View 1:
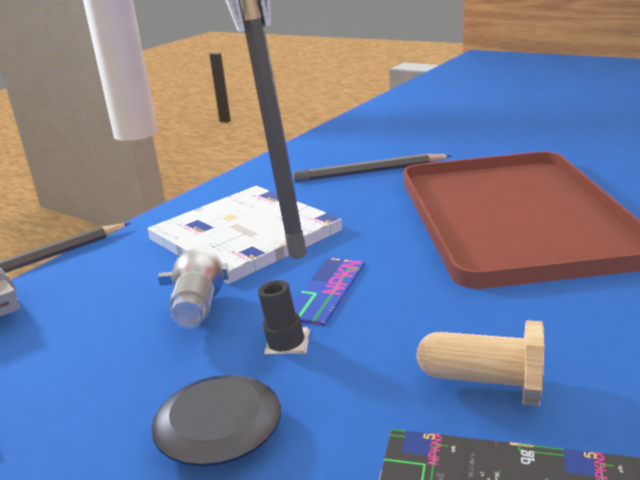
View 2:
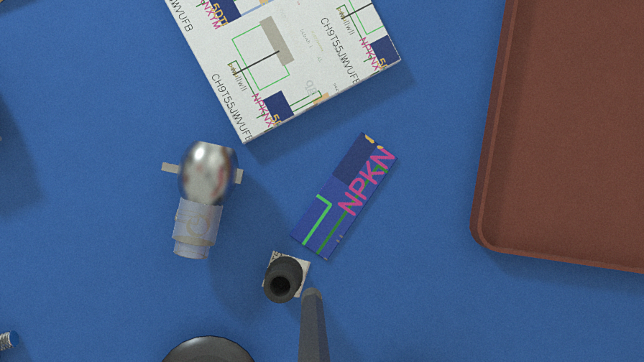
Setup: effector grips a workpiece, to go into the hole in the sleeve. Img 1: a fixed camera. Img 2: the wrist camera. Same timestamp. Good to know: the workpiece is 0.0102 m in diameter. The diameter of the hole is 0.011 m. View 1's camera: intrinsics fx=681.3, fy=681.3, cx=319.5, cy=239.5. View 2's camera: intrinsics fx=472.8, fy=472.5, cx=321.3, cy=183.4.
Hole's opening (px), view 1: (273, 287)
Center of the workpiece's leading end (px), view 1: (298, 255)
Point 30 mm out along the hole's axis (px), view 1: (261, 240)
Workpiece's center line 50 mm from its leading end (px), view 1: (281, 170)
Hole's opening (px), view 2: (279, 286)
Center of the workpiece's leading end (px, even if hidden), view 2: (311, 297)
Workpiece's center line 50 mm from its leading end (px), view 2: (312, 323)
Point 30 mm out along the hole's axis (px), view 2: (274, 300)
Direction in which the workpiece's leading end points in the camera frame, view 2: [-0.03, 0.03, 1.00]
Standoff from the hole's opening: 16.3 mm
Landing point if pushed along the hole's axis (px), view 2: (312, 290)
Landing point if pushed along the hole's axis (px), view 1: (303, 280)
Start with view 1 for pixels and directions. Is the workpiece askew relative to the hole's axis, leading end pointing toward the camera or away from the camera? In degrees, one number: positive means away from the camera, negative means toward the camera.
-2
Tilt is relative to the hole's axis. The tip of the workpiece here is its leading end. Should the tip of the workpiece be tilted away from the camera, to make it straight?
Yes
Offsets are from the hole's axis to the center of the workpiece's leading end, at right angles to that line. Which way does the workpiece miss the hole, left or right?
right
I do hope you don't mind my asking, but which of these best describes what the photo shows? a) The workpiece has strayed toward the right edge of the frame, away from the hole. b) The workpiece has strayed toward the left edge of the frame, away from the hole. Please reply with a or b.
a
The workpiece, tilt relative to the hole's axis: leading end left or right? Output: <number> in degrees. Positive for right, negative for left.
-1
